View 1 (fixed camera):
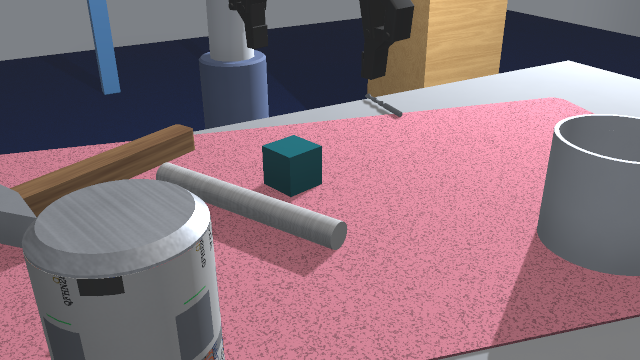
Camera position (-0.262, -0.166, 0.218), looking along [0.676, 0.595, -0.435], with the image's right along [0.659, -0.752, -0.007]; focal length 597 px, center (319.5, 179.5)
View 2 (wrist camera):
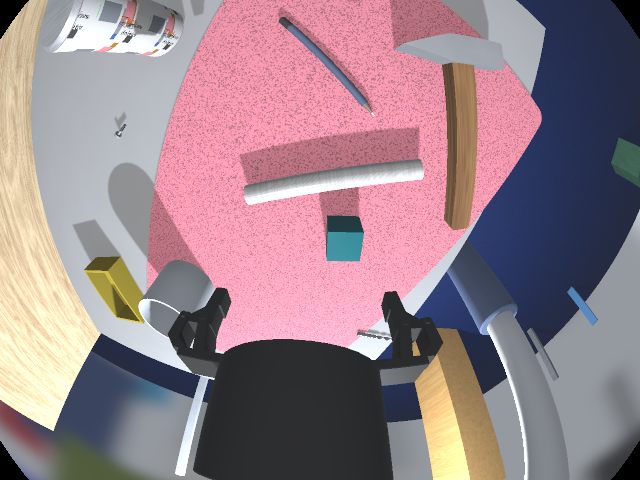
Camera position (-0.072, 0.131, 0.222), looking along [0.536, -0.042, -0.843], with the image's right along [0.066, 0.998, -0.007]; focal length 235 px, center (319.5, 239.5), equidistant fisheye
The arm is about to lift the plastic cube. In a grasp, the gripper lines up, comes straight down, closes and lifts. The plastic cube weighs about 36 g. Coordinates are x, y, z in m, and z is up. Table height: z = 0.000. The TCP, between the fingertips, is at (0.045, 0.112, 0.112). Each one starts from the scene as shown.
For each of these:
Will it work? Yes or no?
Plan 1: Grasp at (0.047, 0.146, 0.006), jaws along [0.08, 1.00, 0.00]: Yes
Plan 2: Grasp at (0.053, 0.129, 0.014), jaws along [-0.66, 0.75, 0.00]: No
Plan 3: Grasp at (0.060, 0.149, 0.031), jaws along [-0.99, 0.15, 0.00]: Yes
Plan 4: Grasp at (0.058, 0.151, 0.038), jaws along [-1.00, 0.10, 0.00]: No
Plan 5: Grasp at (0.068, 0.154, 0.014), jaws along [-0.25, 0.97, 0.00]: Yes
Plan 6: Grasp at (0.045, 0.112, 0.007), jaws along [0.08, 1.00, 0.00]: Yes
